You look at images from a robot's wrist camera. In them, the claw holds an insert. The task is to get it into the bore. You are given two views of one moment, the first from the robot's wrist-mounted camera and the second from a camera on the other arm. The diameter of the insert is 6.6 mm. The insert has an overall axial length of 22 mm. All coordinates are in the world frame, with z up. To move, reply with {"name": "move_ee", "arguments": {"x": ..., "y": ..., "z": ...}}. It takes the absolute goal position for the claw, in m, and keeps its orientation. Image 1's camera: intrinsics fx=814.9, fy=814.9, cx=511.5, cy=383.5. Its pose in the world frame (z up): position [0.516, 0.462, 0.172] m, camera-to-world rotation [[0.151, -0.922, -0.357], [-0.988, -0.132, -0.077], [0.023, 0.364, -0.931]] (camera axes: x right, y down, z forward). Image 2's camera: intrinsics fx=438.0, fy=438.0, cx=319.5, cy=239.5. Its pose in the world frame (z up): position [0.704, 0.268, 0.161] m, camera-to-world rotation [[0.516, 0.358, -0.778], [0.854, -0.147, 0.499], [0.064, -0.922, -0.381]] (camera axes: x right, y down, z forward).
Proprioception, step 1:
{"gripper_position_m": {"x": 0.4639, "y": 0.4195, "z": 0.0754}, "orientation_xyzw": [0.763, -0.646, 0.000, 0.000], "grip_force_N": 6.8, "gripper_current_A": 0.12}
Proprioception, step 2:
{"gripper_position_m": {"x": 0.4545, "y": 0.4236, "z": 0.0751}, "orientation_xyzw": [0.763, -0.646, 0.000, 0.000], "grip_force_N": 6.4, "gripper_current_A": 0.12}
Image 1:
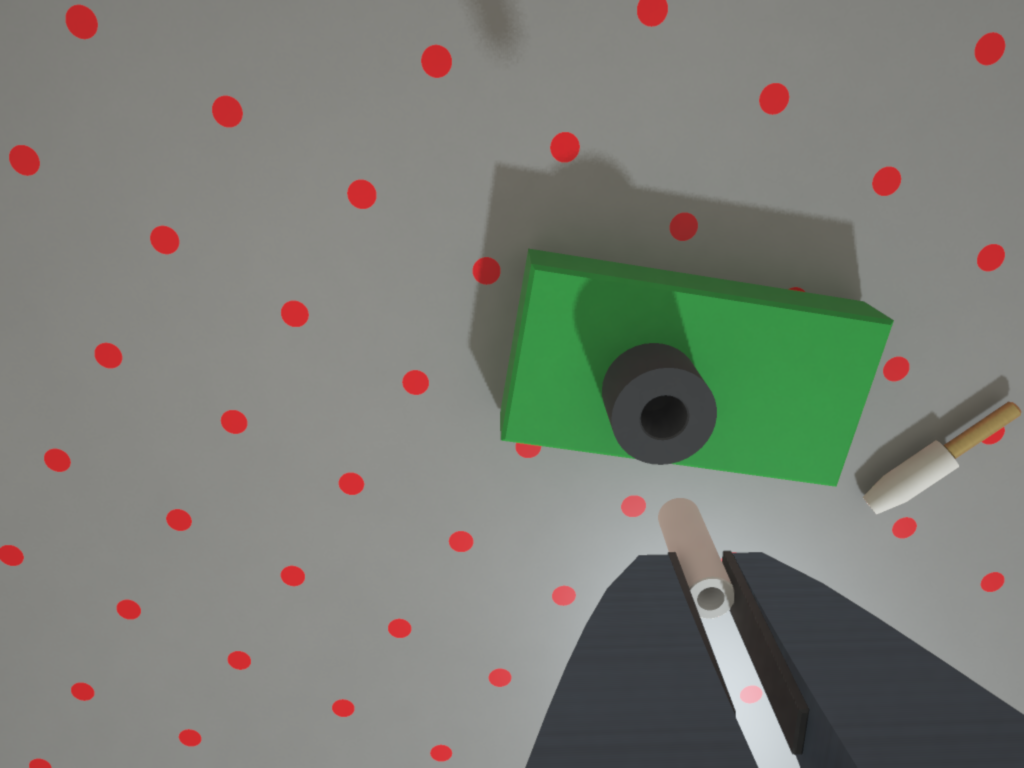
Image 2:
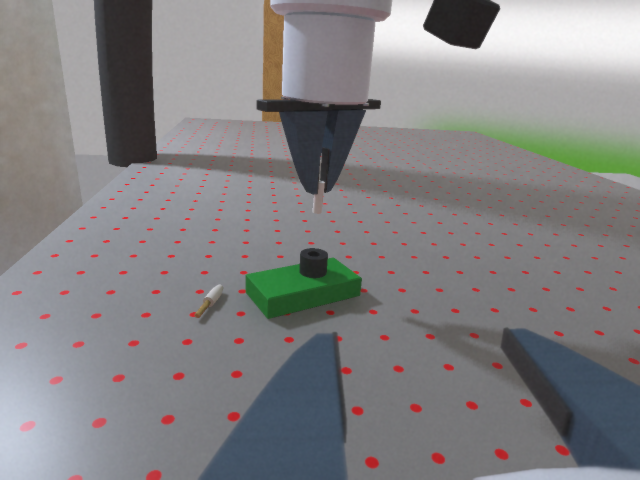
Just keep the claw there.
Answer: {"name": "move_ee", "arguments": {"x": 0.4545, "y": 0.4236, "z": 0.0751}}

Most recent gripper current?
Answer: 0.12 A

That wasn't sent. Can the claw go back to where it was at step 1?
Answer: {"name": "move_ee", "arguments": {"x": 0.4639, "y": 0.4195, "z": 0.0754}}
